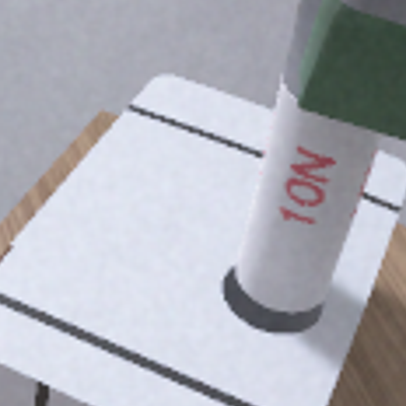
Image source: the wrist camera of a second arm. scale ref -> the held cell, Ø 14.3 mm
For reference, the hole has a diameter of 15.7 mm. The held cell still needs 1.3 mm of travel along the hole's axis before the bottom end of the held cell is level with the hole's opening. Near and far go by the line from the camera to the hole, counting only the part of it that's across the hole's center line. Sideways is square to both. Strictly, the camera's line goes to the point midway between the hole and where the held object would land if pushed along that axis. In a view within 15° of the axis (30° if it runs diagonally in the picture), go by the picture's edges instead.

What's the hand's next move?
Shift the held cell 2.4 mm to the near side. Then slide it straight in.
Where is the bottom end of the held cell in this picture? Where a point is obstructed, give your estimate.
(281, 278)
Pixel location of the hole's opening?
(273, 294)
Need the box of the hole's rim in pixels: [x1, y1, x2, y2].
[222, 257, 323, 334]
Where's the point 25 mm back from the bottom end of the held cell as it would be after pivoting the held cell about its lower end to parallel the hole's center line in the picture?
(321, 145)
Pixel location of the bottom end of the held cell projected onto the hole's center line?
(275, 288)
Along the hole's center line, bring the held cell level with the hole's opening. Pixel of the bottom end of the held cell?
(279, 284)
